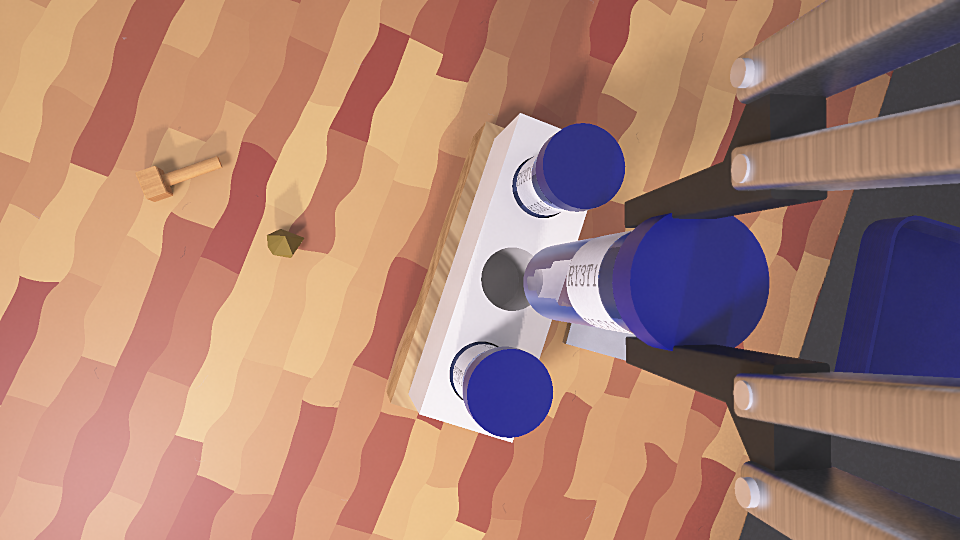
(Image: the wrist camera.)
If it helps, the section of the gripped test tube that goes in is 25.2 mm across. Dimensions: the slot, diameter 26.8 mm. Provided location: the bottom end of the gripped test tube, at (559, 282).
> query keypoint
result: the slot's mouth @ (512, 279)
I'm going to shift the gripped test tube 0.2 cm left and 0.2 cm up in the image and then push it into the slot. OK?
Yes. It's already straight, so go ahead.
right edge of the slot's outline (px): (543, 279)
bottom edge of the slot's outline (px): (512, 311)
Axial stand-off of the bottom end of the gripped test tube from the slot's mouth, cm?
Unclear from nearly end-on: roughly 4.9 to 8 cm. A look from the side would help.
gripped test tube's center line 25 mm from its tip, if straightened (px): (583, 282)
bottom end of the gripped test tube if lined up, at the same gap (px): (554, 278)
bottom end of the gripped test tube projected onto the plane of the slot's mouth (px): (515, 282)
